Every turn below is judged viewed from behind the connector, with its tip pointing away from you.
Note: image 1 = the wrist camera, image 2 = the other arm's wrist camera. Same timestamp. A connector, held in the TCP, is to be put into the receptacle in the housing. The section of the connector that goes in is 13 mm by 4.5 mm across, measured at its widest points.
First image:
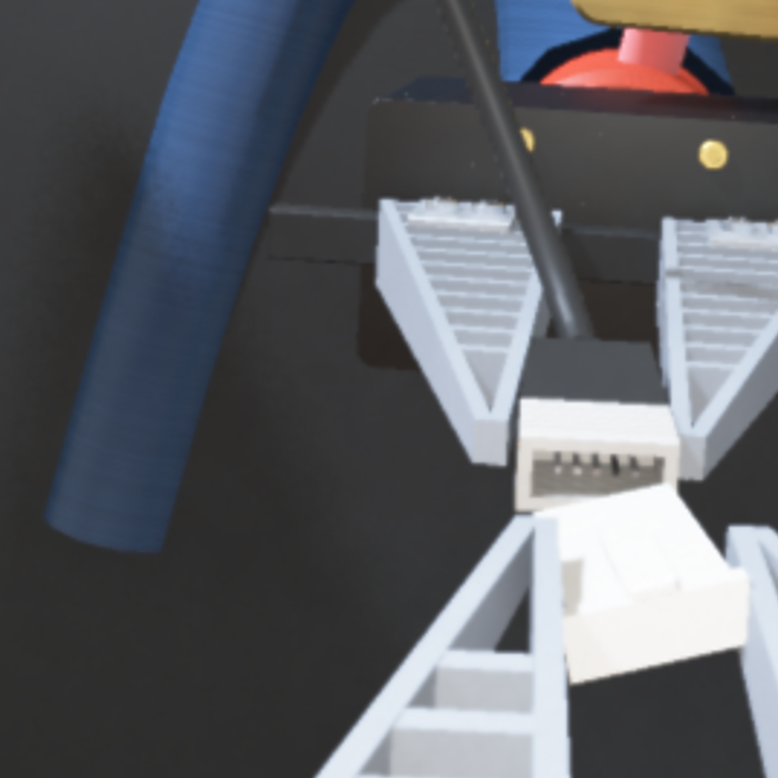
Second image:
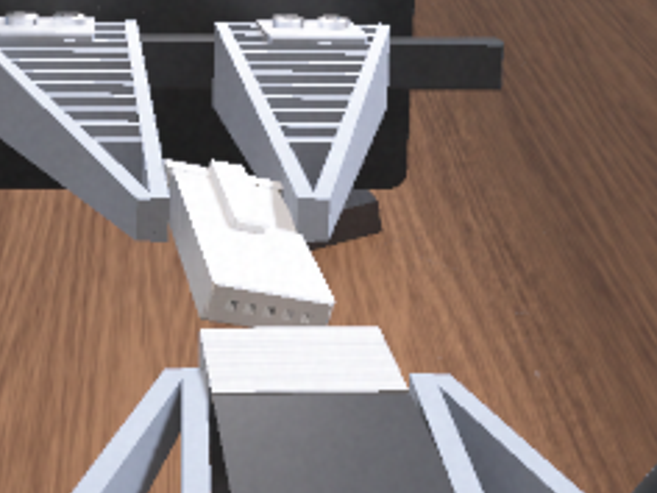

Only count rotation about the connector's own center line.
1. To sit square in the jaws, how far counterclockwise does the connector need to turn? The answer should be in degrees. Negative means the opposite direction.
-14
